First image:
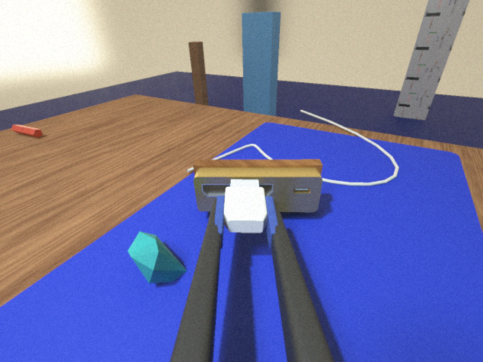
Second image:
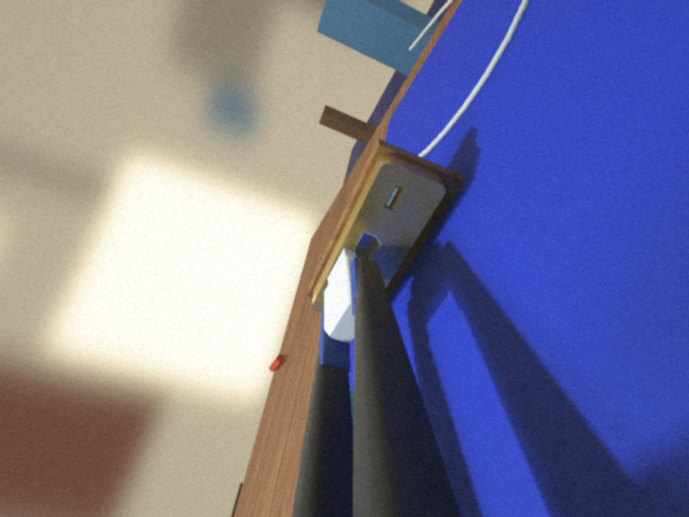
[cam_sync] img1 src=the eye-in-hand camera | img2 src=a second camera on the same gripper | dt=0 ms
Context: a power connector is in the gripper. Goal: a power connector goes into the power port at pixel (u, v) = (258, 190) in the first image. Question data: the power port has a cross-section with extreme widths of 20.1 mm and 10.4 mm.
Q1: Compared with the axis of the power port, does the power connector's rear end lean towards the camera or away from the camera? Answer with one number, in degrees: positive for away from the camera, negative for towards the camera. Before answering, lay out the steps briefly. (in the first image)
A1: Tip at [244, 185]
30 mm back along its center line: [245, 212]
If it were straight, that would be at [242, 210]
The difference has a component of 1.4 px away from the camera
At about 1.22 px/mm, that's 1.4 / 1.22 = 1.1 mm
Its rear end leans asin(1.1 / 30) = 2° that way, so its tip points towards the camera
Answer: 2
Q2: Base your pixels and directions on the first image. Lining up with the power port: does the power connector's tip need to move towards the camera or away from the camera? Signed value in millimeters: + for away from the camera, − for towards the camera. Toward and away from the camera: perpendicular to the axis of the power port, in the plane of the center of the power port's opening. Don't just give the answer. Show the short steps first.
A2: The first image: tip at [244, 185], power port at [258, 190]
The second image: tip at [344, 266], power port at [364, 251]
Let g be the gap along the axis, d the offset away from the first image's camera, and s the offset to the right in the first image
s ≈ -10.8 mm
In the first image it looks -4.3 mm out along the axis: 0.57 g + 0.82 d + 0.04 s = -4.3
In the second image it looks -11.0 mm across the axis (right is positive): 0.88 d + 0.48 s = -11.0
Solving: g = 2.7 mm, d = -6.6 mm
Answer: 6.6
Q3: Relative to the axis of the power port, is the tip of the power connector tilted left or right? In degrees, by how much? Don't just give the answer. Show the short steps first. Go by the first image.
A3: Tip at [244, 185]
30 mm back along its center line: [245, 212]
If it were straight, that would be at [242, 210]
The difference has a component of 2.2 px right
At about 1.57 px/mm, that's 2.2 / 1.57 = 1.4 mm
Its rear end leans asin(1.4 / 30) = 3° that way, so its tip points left
Answer: Left, 3 degrees
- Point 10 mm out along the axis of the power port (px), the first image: [259, 198]
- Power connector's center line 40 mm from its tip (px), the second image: [349, 319]
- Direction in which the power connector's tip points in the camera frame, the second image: [-0.05, -0.55, 0.83]
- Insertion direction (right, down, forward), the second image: [0.00, -0.57, 0.82]
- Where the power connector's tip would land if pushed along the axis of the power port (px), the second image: [344, 263]
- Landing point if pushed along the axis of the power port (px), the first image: [244, 183]
